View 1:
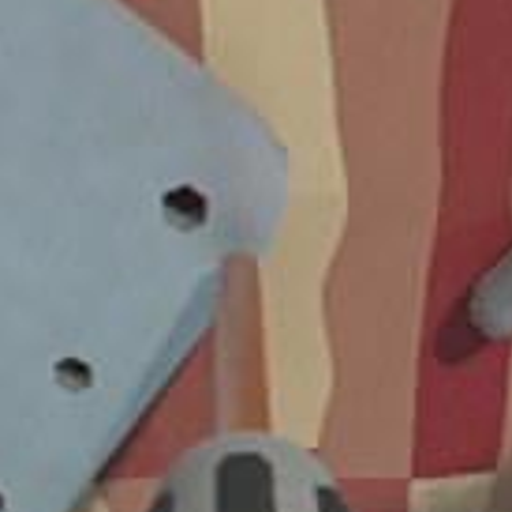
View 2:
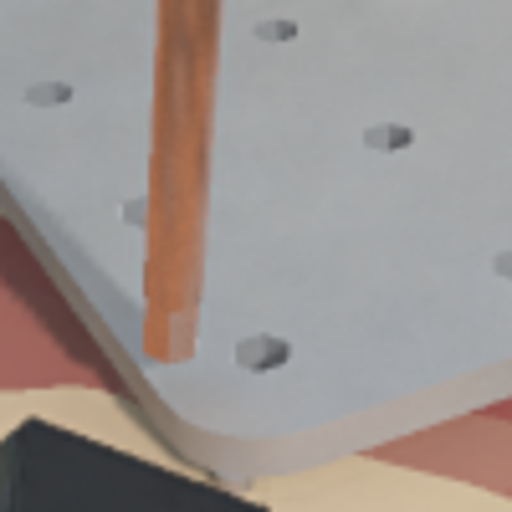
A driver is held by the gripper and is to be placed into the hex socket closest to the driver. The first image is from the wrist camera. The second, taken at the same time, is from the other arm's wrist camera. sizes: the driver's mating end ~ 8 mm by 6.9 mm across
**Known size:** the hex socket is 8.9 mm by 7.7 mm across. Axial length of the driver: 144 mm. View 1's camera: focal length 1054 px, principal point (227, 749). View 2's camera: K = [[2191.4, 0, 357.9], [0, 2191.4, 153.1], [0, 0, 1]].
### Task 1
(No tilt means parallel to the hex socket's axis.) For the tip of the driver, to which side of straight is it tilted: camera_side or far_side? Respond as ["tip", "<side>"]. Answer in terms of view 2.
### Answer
["tip", "far_side"]
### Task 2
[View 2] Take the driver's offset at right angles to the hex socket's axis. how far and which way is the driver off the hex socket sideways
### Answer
12 mm left
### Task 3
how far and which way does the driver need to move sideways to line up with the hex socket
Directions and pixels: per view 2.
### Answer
12 mm right
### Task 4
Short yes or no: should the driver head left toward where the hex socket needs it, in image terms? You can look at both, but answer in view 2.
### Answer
No
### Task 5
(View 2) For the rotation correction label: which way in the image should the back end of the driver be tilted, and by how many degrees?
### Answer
Left, 7°
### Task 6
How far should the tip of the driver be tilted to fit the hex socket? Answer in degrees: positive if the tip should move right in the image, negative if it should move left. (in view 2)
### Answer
+7°
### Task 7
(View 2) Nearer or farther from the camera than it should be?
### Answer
nearer
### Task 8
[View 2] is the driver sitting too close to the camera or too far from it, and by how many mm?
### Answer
too close to the camera, 3 mm
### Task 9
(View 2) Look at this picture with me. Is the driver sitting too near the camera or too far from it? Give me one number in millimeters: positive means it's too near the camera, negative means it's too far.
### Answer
+3 mm
